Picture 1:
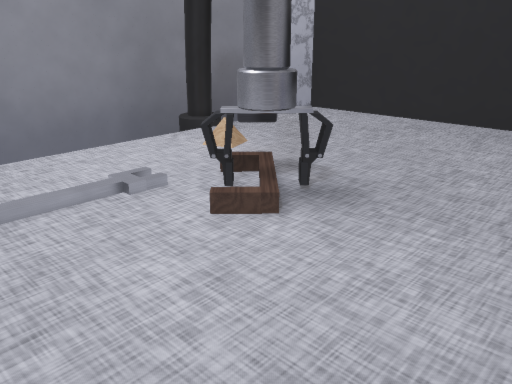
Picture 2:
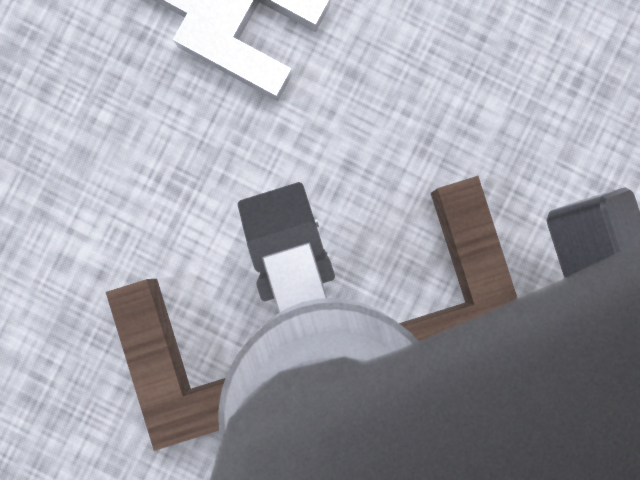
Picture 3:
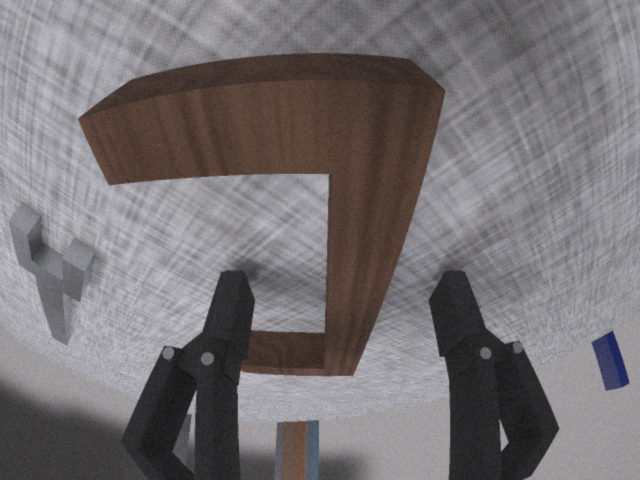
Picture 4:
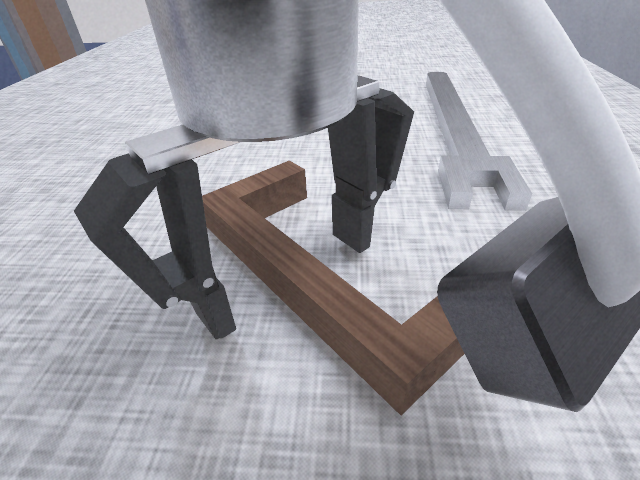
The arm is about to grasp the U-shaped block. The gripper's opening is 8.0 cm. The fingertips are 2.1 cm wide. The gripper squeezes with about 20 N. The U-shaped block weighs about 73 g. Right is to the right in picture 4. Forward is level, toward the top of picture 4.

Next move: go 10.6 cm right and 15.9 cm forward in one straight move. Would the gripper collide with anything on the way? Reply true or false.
true
